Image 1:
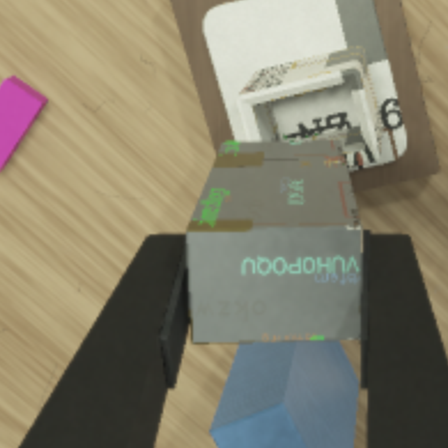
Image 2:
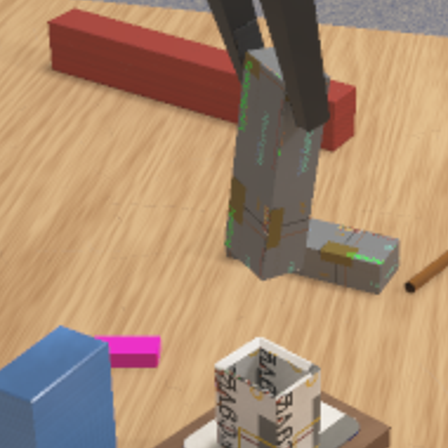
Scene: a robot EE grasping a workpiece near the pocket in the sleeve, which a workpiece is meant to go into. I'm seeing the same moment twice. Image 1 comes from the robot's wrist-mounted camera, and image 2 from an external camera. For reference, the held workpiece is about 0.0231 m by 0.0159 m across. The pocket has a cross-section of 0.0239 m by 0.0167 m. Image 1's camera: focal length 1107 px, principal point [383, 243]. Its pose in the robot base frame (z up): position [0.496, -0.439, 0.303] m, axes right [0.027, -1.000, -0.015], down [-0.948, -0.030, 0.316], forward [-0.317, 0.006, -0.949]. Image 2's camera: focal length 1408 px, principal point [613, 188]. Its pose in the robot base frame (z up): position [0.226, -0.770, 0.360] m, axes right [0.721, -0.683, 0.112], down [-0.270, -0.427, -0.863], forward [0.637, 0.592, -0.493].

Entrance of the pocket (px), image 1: [308, 129]
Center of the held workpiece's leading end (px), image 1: [282, 180]
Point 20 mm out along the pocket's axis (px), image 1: [300, 148]
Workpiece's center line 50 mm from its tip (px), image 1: [278, 242]
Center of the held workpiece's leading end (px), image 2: [263, 257]
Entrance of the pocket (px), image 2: [267, 366]
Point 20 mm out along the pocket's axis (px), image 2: [267, 320]
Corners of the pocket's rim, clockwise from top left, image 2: [225, 364], [259, 342], [309, 368], [276, 391]
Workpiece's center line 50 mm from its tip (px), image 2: [279, 130]
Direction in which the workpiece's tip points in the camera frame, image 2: [-0.23, 0.84, 0.49]
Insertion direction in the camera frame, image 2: [-0.11, 0.86, 0.49]
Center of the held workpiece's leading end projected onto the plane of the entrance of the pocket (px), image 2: [264, 364]
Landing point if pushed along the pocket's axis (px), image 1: [302, 130]

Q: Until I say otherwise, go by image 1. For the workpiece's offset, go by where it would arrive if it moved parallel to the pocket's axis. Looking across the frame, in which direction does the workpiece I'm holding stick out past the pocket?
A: To the left.

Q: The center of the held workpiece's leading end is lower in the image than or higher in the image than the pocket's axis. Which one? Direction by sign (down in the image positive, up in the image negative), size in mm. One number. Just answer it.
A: +0.4

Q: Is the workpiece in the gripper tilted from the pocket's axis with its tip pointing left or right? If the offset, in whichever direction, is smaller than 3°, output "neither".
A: Left

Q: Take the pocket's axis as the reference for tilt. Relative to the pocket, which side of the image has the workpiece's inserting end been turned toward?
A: Left

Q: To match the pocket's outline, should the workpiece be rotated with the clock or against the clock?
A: against

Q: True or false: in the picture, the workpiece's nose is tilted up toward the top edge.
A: False

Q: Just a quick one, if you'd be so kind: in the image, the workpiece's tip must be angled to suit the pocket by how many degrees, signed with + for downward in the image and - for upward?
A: -4°

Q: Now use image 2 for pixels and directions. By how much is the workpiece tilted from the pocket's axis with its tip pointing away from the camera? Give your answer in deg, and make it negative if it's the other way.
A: +2

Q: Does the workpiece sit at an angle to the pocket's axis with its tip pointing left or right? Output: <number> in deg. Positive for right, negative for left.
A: -6

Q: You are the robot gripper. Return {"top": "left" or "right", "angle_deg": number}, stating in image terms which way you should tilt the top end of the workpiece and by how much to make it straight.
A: {"top": "left", "angle_deg": 6}
